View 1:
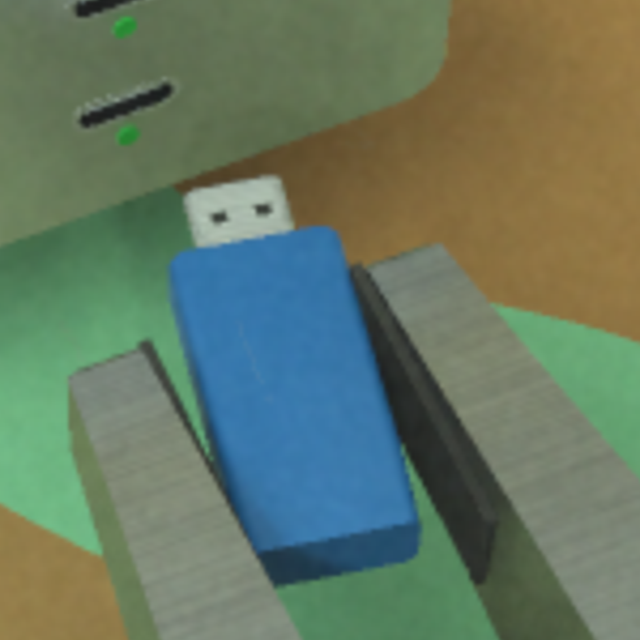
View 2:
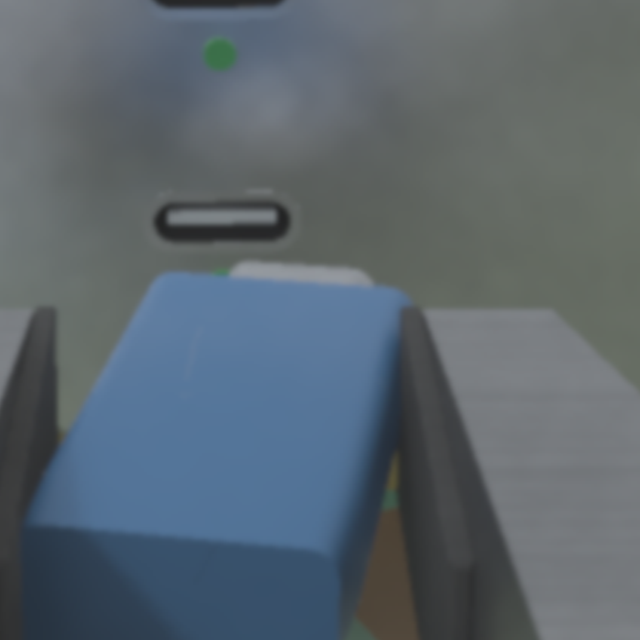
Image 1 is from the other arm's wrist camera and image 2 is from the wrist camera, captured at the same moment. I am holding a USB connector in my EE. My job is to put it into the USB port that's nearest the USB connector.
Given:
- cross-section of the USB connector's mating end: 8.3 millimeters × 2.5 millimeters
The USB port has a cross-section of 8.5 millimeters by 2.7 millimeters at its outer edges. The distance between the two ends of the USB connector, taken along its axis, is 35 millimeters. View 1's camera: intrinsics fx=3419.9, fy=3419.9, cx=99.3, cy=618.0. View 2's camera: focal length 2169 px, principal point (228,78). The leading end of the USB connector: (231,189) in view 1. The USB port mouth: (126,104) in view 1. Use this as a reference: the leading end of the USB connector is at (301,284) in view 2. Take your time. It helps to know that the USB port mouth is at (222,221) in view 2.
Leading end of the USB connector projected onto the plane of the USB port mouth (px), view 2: (295,211)
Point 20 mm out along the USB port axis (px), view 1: (221,290)
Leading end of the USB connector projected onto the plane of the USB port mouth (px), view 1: (176,82)
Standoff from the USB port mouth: 11.7 mm
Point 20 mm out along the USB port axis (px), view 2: (221,357)
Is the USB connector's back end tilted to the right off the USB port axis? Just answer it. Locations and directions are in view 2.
No
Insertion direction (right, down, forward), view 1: [-0.38, -0.82, 0.43]
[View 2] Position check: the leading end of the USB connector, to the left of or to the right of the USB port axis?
Right
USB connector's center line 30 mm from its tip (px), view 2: (198,544)
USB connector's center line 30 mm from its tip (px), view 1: (318,500)
